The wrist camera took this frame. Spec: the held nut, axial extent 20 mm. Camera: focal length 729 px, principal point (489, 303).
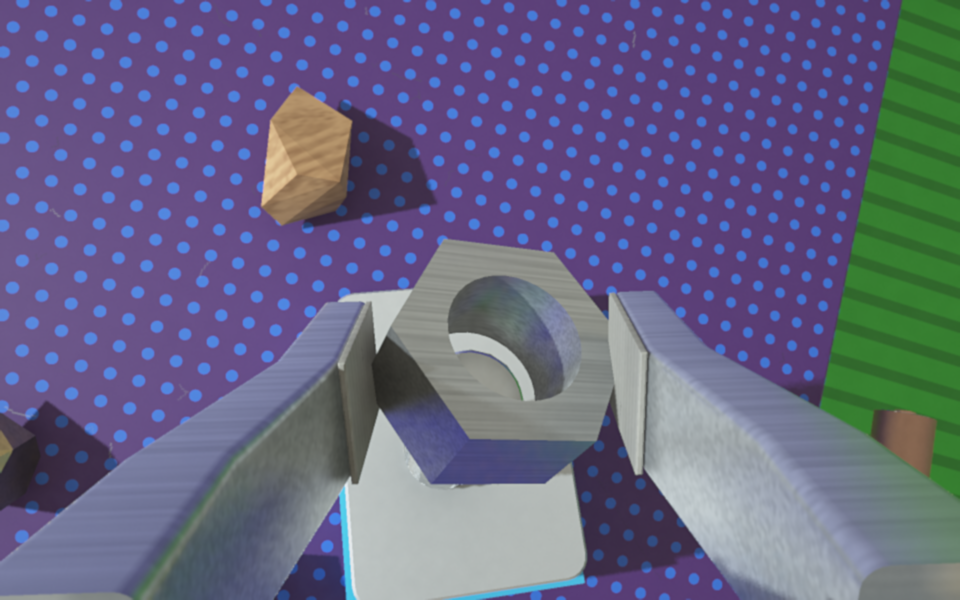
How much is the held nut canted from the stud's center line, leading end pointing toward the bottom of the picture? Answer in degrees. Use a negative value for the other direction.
15

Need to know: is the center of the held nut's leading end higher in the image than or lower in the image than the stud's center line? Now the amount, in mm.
Higher, 0.9 mm

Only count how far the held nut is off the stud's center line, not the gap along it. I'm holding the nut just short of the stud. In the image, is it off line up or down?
up

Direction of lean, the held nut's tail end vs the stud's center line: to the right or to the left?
Right

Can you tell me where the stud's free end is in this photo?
(469, 403)

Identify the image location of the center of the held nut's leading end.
(475, 388)

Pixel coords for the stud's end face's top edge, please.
(469, 352)

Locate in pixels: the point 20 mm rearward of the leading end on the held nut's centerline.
(515, 336)

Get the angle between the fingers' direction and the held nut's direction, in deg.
57 deg

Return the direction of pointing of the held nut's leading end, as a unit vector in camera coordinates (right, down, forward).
[-0.36, 0.54, 0.76]

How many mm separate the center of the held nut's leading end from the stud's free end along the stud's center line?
Can't tell exactly from nearly end-on: roughly 0 to 16 mm. A side view would help.

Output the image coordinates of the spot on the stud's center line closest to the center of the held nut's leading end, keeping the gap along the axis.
(475, 393)

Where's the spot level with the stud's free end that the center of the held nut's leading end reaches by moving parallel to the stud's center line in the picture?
(469, 399)
